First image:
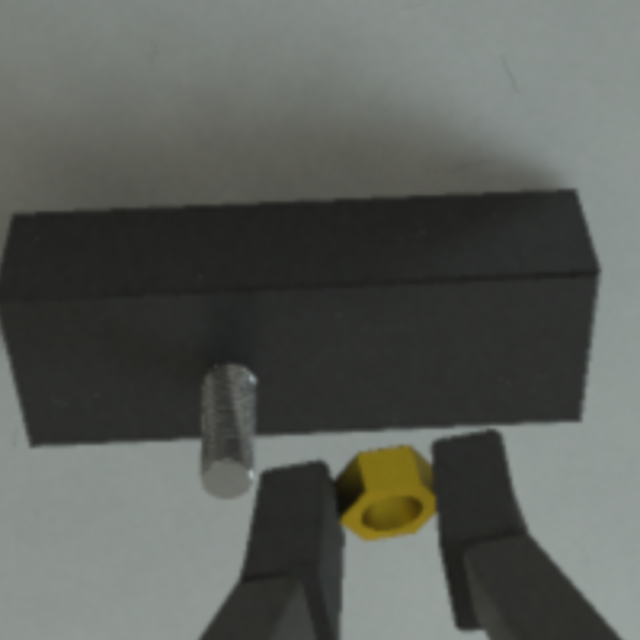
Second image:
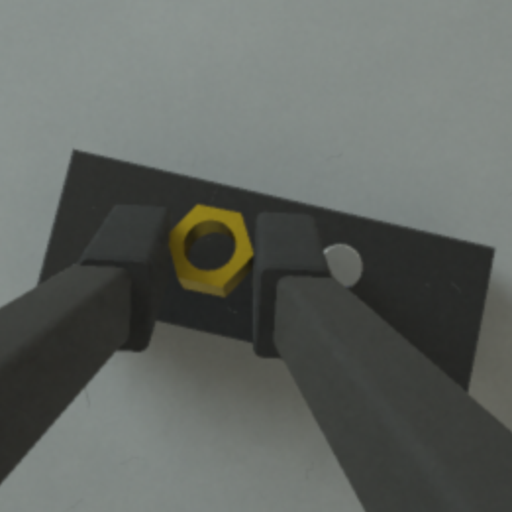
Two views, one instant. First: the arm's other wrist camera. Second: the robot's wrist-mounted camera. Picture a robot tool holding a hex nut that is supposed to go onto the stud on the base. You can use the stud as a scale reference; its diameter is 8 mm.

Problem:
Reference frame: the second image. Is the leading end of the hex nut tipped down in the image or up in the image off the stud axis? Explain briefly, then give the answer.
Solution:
Leading end at [214, 257]
10 mm back along its center line: [207, 239]
If it were straight, that would be at [212, 254]
The difference has a component of 15.3 px up in the image
At about 6.26 px/mm, that's 15.3 / 6.26 = 2.4 mm
Its back end leans asin(2.4 / 10) = 14° that way, so its leading end points down in the image
Final answer: Down
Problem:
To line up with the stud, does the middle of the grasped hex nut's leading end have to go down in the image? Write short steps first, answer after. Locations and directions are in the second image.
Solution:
Leading end at [214, 257], stud at [340, 266]
Gap along the axis ≈ 3.5 mm
Pushed straight on, it lands at [214, 257]
Its miss has a component of 8.6 px up in the image
Scale that way ≈ 5.72 px/mm
Offset = 8.6 / 5.72 = 1.5 mm
Final answer: Yes
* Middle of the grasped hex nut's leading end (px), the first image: [382, 473]
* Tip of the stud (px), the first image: [227, 481]
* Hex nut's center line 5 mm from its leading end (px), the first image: [389, 502]
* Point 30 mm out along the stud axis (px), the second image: [366, 260]
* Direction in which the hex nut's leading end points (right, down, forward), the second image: [0.05, 0.37, 0.93]
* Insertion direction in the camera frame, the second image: [-0.04, 0.14, 0.99]
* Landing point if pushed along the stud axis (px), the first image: [380, 456]
